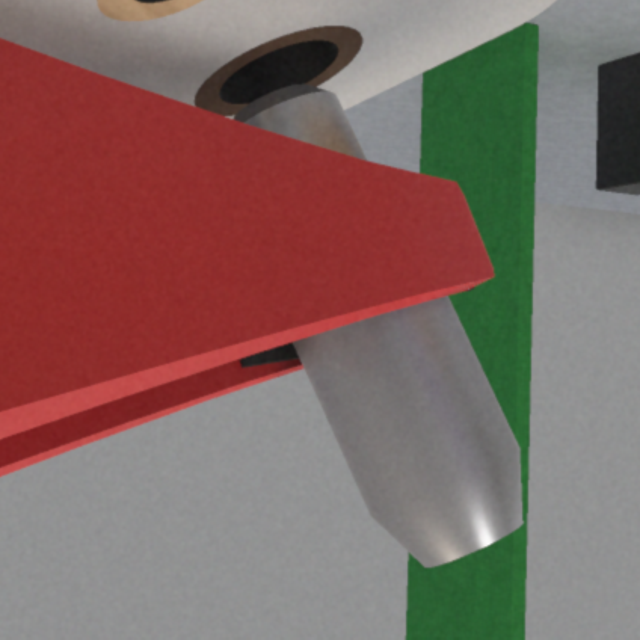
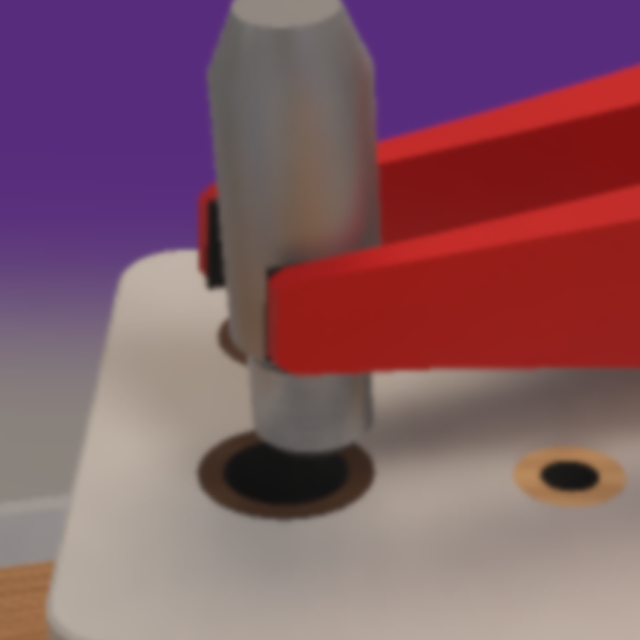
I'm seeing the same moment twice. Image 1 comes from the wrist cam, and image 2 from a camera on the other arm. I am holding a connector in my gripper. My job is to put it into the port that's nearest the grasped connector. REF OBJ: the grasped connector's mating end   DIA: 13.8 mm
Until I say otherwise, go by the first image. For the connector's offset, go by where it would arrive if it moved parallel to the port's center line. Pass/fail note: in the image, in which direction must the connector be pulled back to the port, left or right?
Right

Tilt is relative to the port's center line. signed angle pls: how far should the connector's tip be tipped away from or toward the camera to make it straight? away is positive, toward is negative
+2°

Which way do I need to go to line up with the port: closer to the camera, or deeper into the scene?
Deeper into the scene.

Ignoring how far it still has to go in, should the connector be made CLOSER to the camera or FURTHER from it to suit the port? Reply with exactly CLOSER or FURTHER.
FURTHER

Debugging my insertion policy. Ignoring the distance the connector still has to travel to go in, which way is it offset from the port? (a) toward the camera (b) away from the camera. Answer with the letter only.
a

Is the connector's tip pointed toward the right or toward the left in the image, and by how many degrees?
Toward the left, 2°

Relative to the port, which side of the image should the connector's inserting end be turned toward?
Right

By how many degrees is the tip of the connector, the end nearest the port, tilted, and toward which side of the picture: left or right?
2° to the left
